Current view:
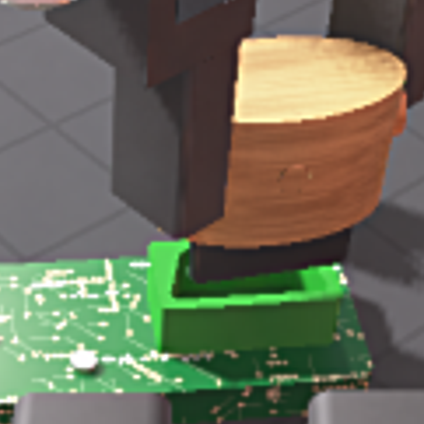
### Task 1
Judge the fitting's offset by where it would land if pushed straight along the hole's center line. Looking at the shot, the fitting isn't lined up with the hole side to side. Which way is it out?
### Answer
Right

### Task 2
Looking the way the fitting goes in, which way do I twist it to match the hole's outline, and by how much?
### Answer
Clockwise, 6°

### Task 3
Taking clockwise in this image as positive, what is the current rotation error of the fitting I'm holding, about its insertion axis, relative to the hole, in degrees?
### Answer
-6°

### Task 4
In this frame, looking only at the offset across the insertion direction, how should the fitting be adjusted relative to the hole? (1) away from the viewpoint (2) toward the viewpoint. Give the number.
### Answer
1

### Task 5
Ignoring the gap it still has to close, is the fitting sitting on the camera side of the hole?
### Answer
Yes

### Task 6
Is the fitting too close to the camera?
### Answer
Yes.
